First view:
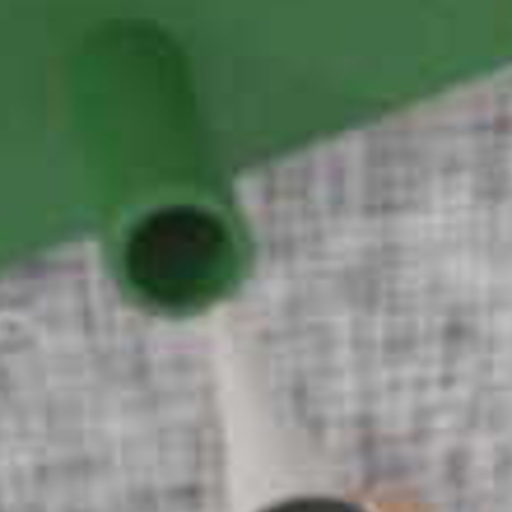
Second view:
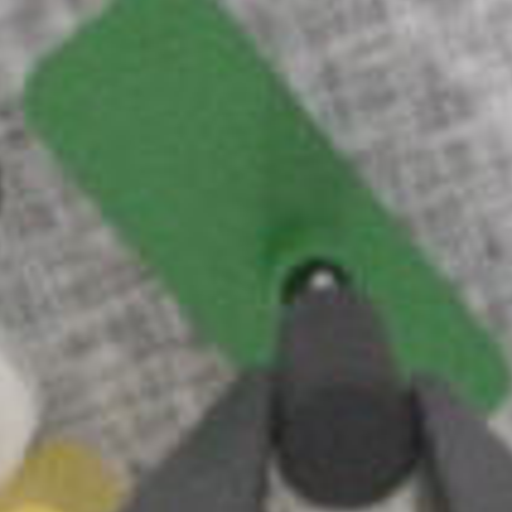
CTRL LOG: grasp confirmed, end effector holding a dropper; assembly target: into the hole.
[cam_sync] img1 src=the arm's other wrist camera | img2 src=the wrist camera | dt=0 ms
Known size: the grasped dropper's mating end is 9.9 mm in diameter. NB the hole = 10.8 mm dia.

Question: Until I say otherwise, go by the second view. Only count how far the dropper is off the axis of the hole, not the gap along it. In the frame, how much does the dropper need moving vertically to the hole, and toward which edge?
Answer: 3 mm, toward the bottom edge
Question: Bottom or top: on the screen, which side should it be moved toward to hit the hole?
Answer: bottom
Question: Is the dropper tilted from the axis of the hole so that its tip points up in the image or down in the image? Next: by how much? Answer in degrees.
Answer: up, 0.9°
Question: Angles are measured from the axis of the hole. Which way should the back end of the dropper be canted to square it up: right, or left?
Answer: It should be canted right.
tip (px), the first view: (222, 312)
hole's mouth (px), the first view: (180, 257)
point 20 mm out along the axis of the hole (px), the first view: (210, 366)
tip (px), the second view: (322, 282)
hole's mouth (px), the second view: (317, 294)
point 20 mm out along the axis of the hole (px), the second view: (326, 316)
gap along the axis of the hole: 9 mm
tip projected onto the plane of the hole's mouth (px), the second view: (318, 273)
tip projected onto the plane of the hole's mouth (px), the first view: (208, 266)
